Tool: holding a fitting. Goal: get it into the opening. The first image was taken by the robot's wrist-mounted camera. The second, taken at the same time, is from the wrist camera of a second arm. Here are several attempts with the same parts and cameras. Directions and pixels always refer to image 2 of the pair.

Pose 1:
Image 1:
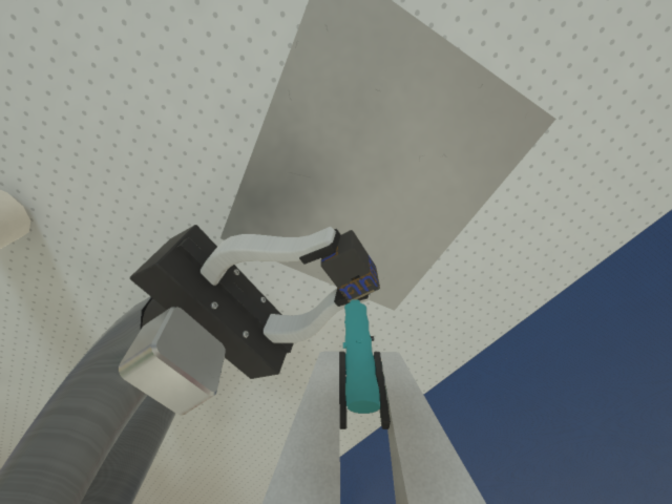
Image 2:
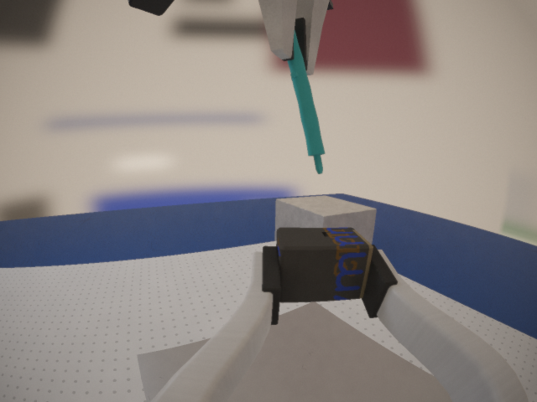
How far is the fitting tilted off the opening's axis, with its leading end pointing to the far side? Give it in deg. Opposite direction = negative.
-3
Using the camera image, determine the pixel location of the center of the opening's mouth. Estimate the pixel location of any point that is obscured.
(325,234)
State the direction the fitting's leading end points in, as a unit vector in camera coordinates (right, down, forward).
[0.18, 0.98, 0.12]

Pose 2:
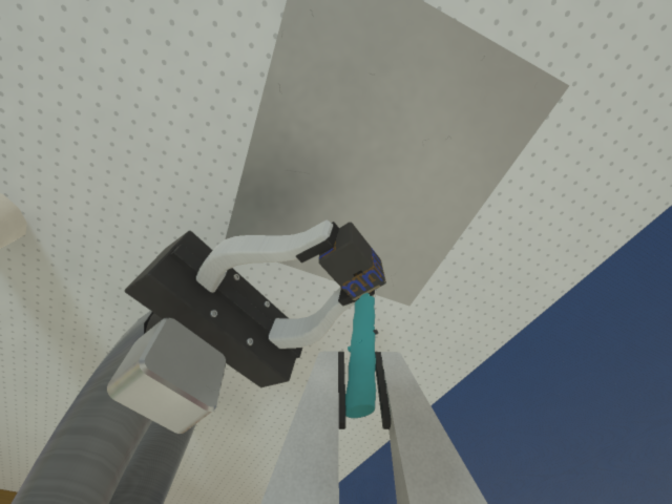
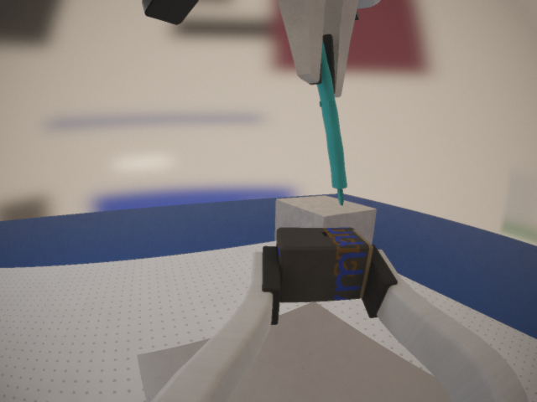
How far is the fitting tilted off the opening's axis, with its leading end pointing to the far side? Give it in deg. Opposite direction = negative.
3
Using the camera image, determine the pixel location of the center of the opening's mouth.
(325,234)
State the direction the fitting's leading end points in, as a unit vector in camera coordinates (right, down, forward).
[0.16, 0.96, 0.23]

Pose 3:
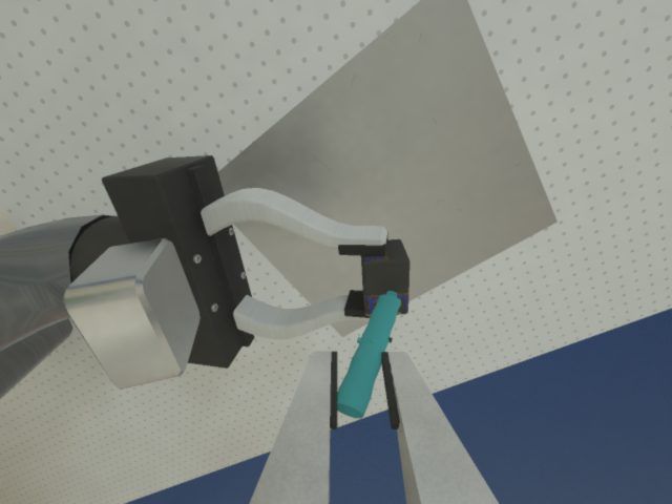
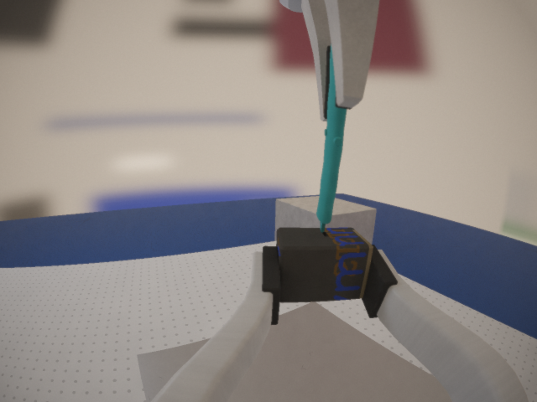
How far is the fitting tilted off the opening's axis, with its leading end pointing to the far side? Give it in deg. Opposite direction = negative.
20
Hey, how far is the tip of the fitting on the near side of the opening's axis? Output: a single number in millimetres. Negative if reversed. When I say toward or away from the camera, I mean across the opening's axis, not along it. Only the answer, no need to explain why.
0
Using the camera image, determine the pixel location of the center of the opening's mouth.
(325,234)
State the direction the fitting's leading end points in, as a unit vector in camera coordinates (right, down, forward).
[0.01, 0.83, 0.56]

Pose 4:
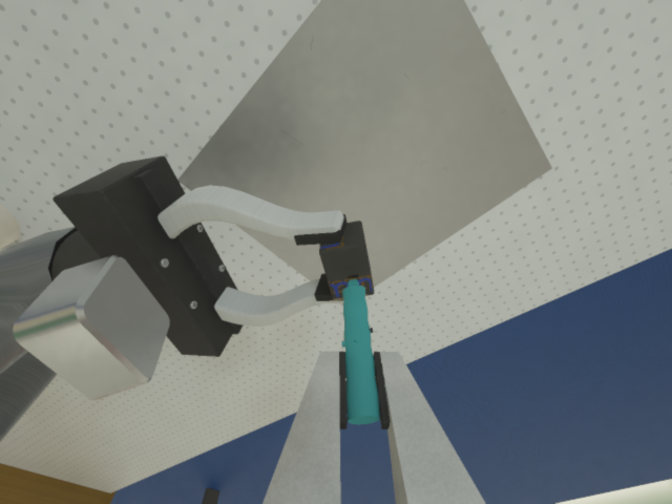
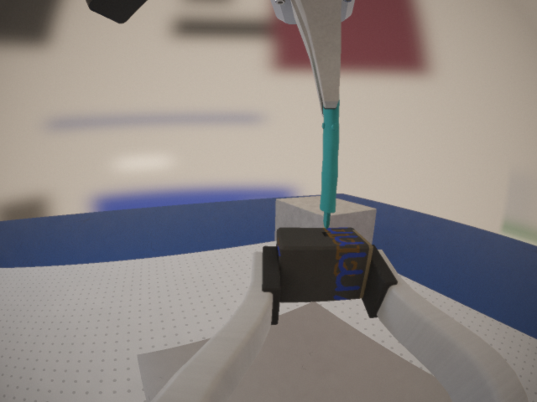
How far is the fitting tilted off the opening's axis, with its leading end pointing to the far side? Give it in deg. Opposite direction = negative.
0
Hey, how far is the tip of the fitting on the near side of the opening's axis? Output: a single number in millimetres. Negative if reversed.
0
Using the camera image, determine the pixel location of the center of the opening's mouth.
(325,234)
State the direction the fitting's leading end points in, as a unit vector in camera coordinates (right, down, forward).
[-0.01, 0.97, 0.23]

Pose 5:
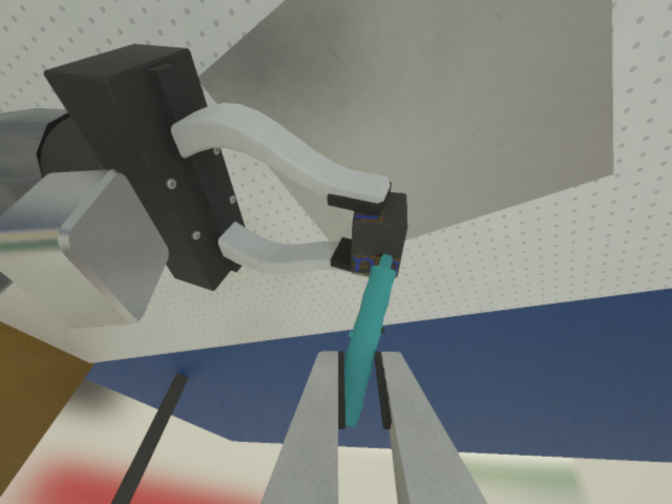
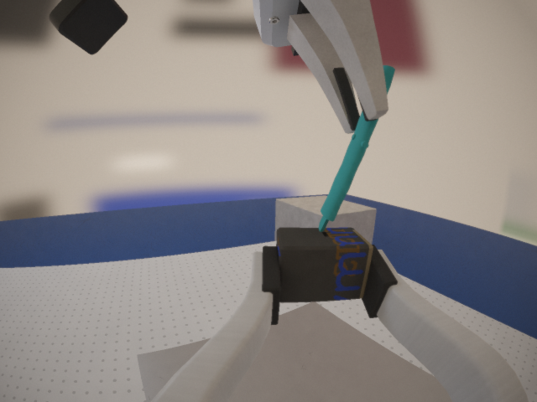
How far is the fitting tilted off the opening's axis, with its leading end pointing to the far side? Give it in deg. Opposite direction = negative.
6
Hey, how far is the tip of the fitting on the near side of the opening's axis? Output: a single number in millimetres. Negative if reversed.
-2
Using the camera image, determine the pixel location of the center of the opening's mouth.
(325,234)
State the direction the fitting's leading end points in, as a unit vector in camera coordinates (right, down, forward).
[-0.32, 0.87, 0.38]
